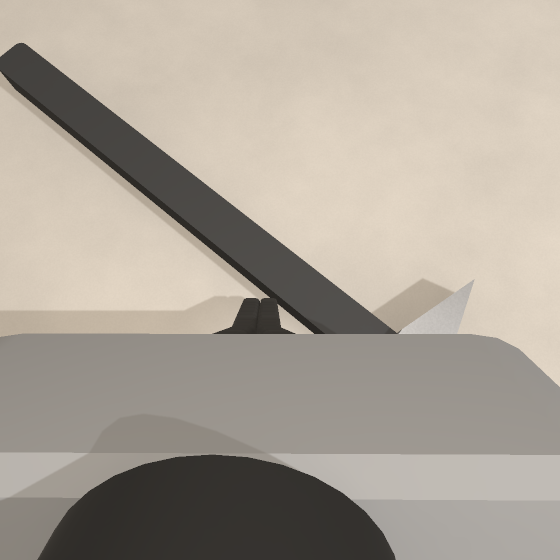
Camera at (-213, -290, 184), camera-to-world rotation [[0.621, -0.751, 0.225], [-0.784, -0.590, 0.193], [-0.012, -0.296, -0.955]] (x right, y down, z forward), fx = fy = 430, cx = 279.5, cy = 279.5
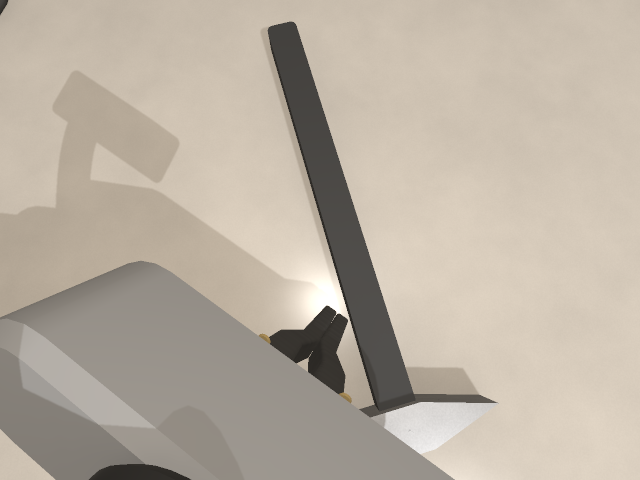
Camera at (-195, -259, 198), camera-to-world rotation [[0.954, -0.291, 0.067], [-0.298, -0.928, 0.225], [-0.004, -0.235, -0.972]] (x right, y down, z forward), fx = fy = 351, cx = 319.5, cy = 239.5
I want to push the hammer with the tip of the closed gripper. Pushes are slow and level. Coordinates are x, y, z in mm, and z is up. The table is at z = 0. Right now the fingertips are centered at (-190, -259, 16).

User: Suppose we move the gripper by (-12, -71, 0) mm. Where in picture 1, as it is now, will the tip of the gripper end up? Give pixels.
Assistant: (391, 458)

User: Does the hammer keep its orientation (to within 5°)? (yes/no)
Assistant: no
